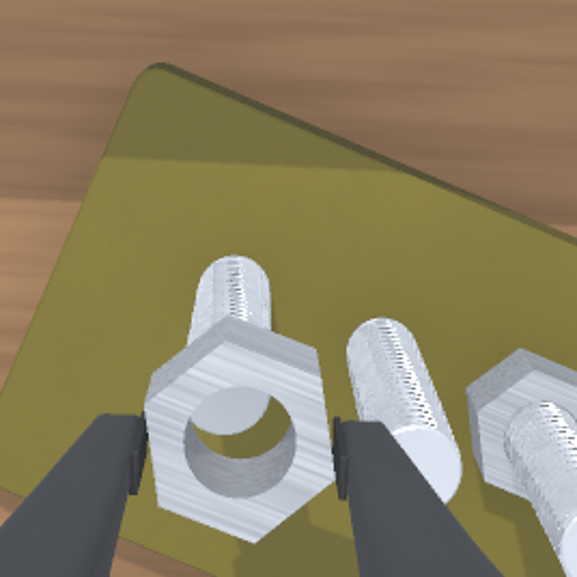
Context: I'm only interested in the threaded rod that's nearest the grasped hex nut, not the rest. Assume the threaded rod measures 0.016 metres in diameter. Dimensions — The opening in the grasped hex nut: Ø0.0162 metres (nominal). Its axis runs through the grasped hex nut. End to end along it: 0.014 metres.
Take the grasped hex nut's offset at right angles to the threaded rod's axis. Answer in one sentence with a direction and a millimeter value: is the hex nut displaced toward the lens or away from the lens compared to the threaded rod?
It is displaced 2 mm toward the lens.
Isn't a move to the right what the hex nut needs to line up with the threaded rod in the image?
No
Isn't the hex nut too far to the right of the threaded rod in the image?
Yes
